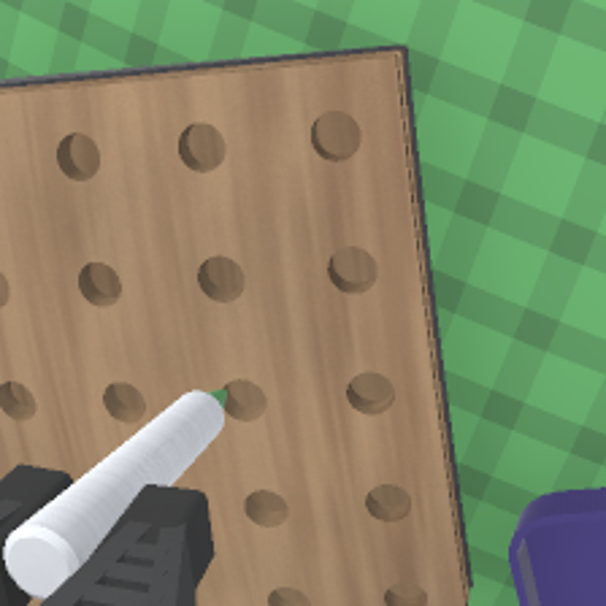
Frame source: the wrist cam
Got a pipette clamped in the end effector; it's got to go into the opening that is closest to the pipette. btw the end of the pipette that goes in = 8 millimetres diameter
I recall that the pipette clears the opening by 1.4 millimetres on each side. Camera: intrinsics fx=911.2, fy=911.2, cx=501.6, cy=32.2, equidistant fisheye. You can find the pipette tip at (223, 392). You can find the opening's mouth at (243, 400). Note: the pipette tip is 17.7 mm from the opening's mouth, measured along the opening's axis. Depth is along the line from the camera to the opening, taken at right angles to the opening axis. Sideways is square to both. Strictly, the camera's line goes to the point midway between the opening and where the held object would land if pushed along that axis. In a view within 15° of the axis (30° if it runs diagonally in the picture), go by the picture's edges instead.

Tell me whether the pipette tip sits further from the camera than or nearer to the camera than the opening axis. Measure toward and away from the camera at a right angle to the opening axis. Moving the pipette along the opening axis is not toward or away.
Nearer
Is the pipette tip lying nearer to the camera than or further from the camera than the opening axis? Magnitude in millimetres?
8.9 mm nearer
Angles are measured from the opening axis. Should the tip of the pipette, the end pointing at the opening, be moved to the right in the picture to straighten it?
No
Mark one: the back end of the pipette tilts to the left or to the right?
left
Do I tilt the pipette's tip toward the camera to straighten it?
Yes.
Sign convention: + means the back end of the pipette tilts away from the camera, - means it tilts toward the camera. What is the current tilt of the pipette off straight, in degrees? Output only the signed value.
-11
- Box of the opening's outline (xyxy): [220, 379, 266, 421]
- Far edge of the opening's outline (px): (233, 418)
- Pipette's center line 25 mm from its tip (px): (191, 423)
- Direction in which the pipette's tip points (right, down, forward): [-0.07, 0.16, 0.98]
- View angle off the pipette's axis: 19°
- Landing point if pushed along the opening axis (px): (241, 360)
